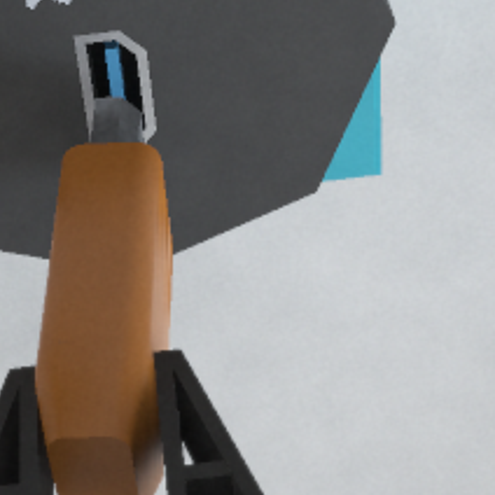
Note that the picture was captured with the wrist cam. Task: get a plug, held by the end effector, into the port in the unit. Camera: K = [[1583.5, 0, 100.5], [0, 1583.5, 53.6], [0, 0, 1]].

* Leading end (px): [124, 146]
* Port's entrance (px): [117, 95]
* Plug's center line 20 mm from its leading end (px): [112, 284]
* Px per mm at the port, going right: 9.3
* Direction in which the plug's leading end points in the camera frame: [0.07, -0.62, 0.78]
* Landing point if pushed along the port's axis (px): [121, 117]
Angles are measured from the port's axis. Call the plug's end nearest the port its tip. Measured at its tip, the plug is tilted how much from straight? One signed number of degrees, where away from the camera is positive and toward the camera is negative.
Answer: -1.8°
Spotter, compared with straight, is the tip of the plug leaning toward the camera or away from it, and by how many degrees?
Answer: Toward the camera, 1.8°
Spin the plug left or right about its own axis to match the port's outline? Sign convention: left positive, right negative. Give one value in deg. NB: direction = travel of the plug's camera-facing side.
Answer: 0.0
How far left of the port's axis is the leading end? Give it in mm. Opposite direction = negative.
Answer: -0.2
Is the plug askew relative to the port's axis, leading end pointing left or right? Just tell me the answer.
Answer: Right
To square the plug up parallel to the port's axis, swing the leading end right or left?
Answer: Left
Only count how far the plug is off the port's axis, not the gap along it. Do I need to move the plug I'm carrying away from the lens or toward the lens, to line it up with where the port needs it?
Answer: I need to move it toward the lens.
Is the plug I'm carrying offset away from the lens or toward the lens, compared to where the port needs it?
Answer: It's offset away from the lens.
